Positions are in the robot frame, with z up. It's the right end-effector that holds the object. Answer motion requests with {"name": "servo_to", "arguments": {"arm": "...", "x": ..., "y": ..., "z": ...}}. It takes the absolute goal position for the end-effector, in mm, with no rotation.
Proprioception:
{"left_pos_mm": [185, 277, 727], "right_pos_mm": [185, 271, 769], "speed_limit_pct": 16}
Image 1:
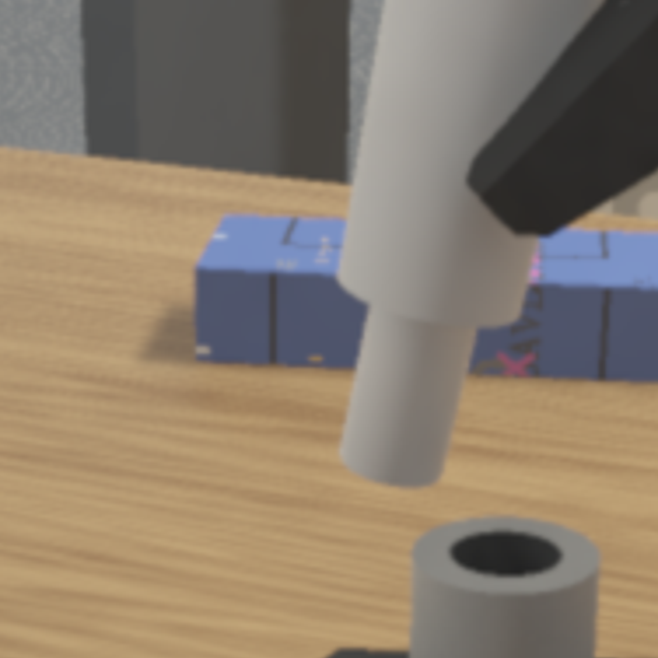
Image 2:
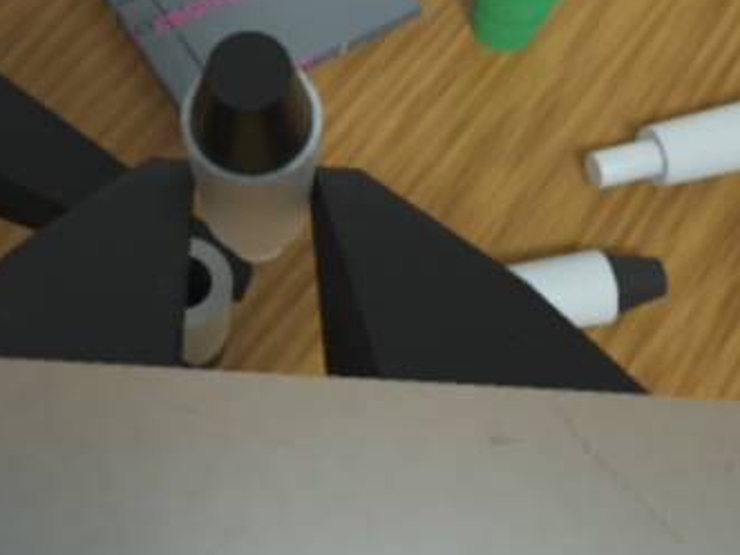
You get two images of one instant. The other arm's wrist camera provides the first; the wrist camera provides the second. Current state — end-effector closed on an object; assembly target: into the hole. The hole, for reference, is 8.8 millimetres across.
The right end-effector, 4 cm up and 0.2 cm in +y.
{"name": "servo_to", "arguments": {"arm": "right", "x": 185, "y": 273, "z": 809}}
